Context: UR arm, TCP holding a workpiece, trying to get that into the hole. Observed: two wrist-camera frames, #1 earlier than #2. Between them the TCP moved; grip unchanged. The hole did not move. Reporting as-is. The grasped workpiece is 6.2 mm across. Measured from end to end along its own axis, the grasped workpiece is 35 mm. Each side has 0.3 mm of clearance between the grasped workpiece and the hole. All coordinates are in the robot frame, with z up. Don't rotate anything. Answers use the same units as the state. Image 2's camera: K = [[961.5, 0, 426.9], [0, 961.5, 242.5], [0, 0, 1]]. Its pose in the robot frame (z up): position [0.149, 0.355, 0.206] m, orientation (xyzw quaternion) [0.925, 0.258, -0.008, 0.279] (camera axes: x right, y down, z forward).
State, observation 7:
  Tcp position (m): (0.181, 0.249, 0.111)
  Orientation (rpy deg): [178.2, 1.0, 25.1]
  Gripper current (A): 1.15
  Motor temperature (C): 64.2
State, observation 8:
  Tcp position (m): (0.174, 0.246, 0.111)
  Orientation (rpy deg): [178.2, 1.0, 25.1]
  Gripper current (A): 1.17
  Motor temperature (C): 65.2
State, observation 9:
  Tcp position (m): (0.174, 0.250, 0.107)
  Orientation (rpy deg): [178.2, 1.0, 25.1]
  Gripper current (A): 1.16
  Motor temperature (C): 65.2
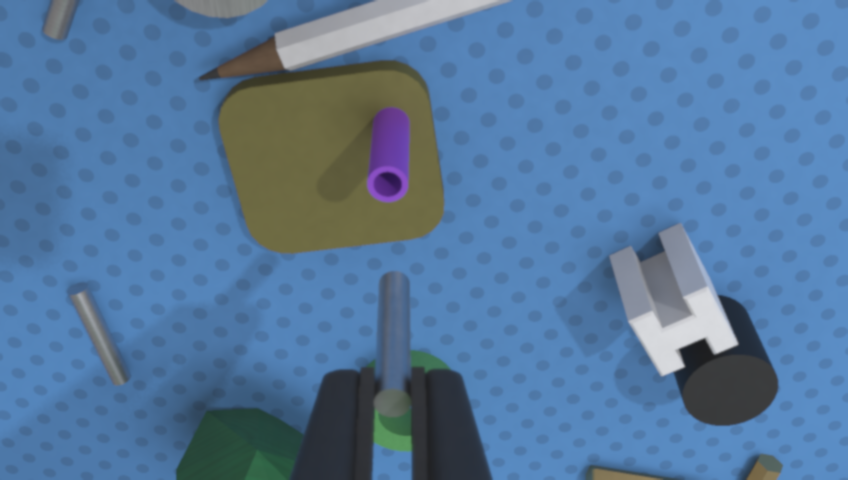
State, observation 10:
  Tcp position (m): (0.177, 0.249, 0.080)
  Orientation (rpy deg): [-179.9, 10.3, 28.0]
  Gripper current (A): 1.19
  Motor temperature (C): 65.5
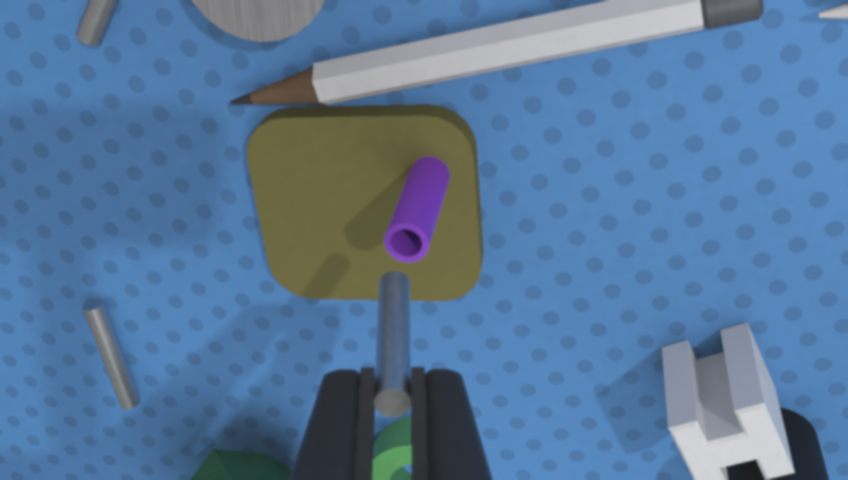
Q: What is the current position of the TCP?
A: (0.177, 0.249, 0.080)
